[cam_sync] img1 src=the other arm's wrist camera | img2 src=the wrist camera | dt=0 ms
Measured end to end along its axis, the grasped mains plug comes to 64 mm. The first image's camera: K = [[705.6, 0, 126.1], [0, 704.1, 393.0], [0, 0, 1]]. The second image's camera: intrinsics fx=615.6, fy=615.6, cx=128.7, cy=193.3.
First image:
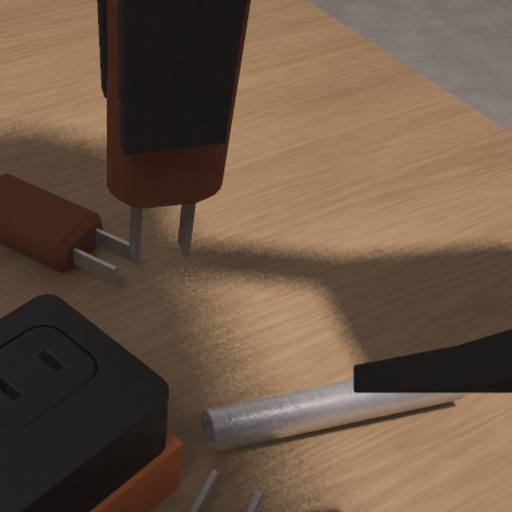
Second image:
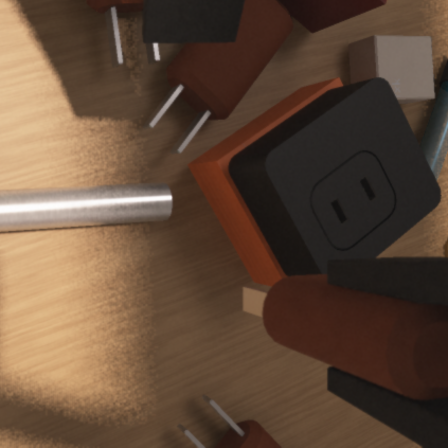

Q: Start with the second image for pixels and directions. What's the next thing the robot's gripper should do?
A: Swing the grasped mains plug's tail end 2° further from the camera, pivoting on its tip. Twist it 32° anticlockwise, as seen from its tail end. Shift the grasped mains plug 30 mm toward the top of the picture and 33 mm further from the camera. Then slide it straight in.
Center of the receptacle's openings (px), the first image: (29, 373)
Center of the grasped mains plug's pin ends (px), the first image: (158, 252)
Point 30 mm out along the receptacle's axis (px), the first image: (11, 278)
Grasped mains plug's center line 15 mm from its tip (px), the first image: (162, 203)
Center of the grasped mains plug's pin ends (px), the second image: (266, 297)
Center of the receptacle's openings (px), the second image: (354, 200)
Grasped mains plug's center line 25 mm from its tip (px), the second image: (322, 312)
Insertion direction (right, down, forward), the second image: [-0.34, 0.00, 0.94]
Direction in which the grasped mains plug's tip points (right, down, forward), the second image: [-0.31, 0.01, 0.95]
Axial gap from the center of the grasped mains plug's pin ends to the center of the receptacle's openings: 9 mm
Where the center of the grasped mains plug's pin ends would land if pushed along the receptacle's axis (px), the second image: (248, 292)
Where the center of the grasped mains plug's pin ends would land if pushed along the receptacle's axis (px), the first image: (158, 278)
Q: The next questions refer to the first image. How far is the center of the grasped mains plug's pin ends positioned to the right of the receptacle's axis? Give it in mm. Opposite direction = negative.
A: 33
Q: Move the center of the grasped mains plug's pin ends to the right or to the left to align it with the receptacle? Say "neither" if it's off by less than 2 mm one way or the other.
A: Left
